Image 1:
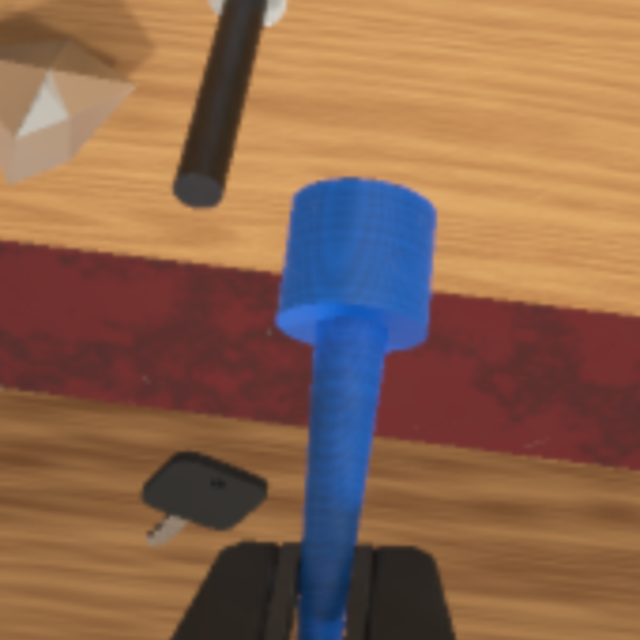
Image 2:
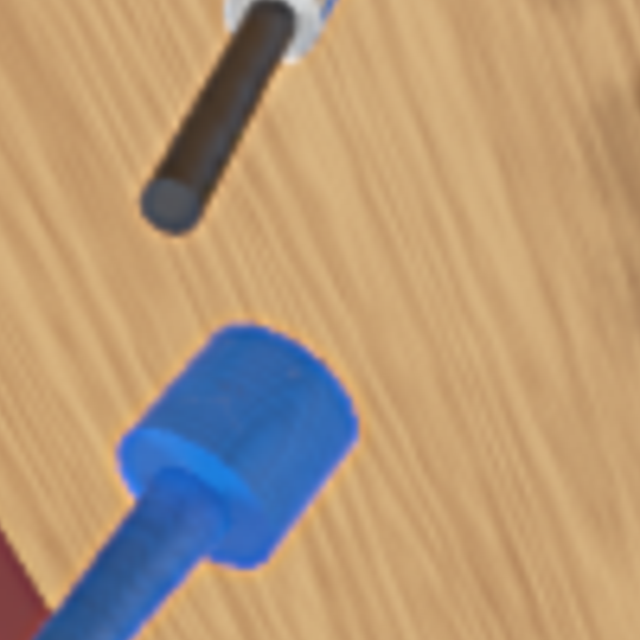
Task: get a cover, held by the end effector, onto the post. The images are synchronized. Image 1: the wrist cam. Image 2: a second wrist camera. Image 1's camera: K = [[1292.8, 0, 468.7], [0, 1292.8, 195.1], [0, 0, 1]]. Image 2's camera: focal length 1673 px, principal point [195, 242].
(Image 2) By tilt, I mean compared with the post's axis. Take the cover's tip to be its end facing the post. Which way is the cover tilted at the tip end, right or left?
Right
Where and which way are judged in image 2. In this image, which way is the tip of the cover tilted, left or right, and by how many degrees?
Right, 14 degrees
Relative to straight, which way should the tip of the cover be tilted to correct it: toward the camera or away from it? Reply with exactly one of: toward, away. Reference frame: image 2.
away
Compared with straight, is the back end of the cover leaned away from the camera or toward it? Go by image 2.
Away from the camera
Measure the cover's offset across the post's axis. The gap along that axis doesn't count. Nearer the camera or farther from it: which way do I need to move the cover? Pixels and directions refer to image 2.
Nearer the camera.
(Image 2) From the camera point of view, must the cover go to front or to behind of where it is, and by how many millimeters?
To front, 11 mm
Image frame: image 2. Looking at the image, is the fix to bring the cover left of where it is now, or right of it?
The fix is to bring it left.
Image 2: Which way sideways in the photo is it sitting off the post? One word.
right
